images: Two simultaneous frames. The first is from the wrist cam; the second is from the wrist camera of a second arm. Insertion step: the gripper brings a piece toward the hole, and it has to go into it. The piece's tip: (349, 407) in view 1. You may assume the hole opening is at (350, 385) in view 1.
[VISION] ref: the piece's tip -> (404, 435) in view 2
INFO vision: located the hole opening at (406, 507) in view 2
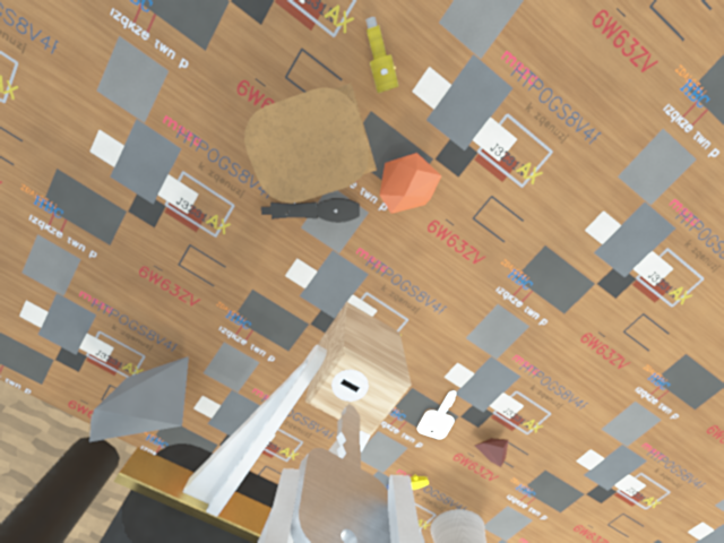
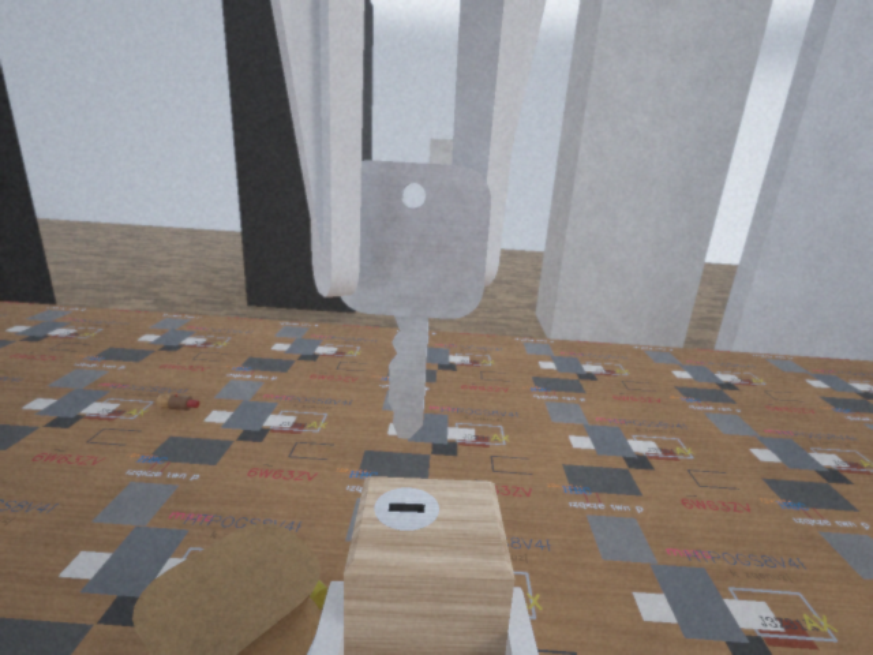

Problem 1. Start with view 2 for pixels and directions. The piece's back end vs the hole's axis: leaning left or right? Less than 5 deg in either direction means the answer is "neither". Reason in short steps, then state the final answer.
Tip at (404, 435)
50 mm back along its center line: (415, 165)
If it were straight, that would be at (415, 165)
The difference has a component of 0.0 px left
At about 6.08 px/mm, that's 0.0 / 6.08 = 0.0 mm
Its back end leans asin(0.0 / 50) = 0° that way
So: neither

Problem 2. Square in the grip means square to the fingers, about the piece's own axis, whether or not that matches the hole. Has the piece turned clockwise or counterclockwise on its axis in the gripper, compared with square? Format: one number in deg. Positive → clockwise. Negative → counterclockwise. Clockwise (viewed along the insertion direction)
31

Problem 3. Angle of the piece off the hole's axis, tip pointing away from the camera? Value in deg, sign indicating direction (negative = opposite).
0

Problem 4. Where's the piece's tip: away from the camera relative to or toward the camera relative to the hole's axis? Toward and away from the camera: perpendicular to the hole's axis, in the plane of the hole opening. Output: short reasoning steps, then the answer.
View 2: tip at (404, 435), hole at (406, 507)
View 1: tip at (349, 407), hole at (350, 385)
Let g be the gap along the axis, d the offset away from view 2's camera, and s the offset to the right in view 2
s ≈ -1.1 mm
In view 2 it looks 13.2 mm out along the axis: 0.79 g + 0.61 d = 13.2
In view 1 it looks 6.8 mm out along the axis: 0.57 g - 0.72 d + 0.4 s = 6.8
Solving: g = 15.2 mm, d = 2.0 mm
So: away

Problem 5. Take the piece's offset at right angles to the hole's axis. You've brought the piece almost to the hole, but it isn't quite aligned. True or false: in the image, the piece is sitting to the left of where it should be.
True
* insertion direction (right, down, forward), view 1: [-0.01, -0.31, 0.95]
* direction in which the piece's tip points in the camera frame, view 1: [-0.01, -0.31, 0.95]
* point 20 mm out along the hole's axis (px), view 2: (410, 418)
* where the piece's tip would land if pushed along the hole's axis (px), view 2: (401, 501)
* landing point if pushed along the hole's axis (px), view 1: (350, 380)

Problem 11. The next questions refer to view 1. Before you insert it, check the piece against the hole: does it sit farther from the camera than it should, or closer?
Closer

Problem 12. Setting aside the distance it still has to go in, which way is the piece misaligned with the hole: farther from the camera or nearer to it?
Nearer
